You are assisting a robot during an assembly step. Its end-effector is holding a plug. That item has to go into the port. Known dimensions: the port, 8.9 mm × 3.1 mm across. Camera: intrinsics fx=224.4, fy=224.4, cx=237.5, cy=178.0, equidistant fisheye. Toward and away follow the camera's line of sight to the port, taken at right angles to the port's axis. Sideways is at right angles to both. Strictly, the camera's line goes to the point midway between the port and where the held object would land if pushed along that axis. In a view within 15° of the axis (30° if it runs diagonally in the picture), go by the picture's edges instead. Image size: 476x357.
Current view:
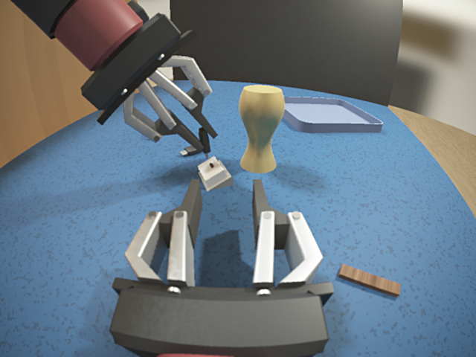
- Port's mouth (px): (211, 165)
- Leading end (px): (207, 156)
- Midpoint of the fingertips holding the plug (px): (205, 138)
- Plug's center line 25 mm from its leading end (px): (202, 131)
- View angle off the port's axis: 55.4 degrees
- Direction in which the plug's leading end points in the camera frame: [0.07, 0.81, 0.59]
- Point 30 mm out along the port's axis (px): (196, 140)
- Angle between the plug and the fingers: 30.8 degrees
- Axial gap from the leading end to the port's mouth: 7.8 mm
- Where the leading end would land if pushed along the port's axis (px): (210, 162)
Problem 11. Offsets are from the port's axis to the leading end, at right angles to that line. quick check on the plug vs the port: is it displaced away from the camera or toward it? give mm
away from the camera, 4.3 mm
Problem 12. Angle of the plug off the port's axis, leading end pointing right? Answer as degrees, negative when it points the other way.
-18.1
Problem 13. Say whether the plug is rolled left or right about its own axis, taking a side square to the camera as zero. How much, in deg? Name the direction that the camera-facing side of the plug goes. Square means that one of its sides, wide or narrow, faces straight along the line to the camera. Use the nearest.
Unclear from this view: probably between 27.0 degrees left and 18.0 degrees right. A closer look or another angle would help.
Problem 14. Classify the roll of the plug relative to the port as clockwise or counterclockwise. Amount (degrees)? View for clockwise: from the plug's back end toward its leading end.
Hard to tell from this view: somewhere between 31.0 degrees clockwise and 15.0 degrees counterclockwise. I'd look again from closer, or from another side.
